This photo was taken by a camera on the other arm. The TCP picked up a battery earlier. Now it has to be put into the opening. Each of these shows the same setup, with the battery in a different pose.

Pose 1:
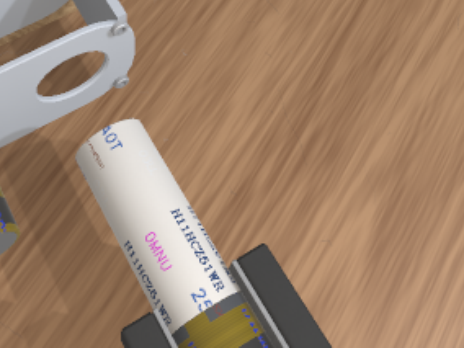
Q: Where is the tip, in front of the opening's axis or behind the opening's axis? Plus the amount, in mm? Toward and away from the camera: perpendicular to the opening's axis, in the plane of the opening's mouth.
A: 0.0 mm
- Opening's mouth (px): (72, 77)

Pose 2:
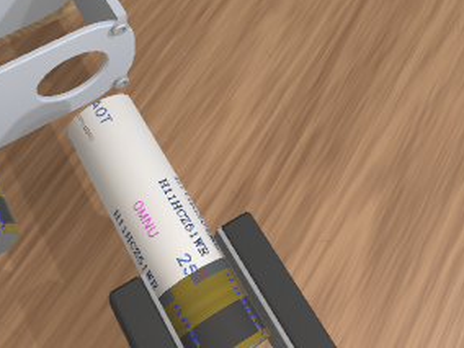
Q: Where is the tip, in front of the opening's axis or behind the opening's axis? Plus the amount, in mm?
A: 1.6 mm behind
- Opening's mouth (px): (72, 77)

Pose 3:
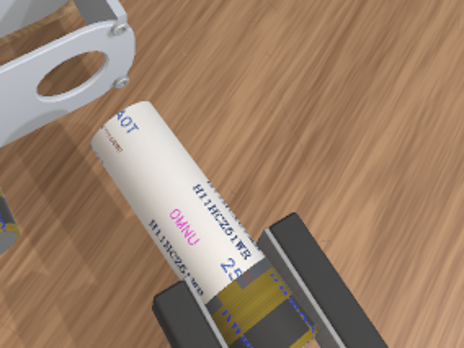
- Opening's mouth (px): (72, 77)

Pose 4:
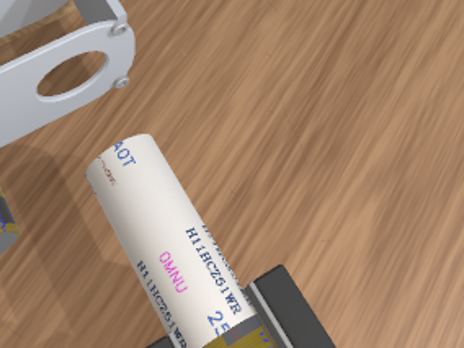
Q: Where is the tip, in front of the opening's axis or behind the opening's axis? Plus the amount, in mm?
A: 2.1 mm in front
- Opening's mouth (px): (72, 77)

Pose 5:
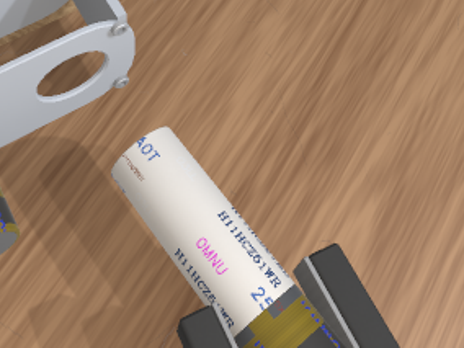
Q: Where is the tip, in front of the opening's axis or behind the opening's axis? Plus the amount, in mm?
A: 3.2 mm behind
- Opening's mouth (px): (72, 77)

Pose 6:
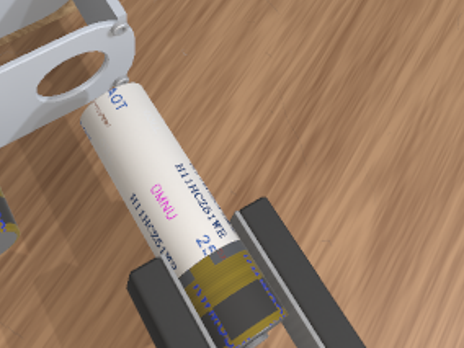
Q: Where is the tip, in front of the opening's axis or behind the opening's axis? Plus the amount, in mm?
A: 2.7 mm behind
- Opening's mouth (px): (72, 77)

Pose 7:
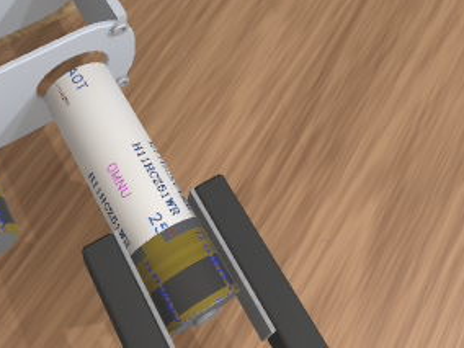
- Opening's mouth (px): (72, 77)

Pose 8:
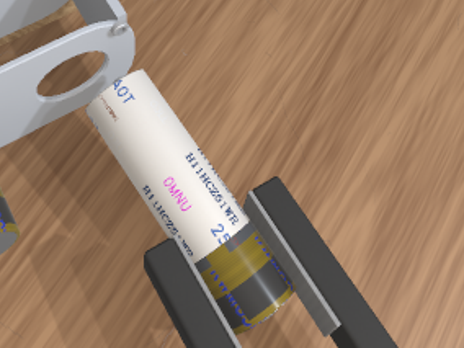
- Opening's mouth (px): (72, 77)
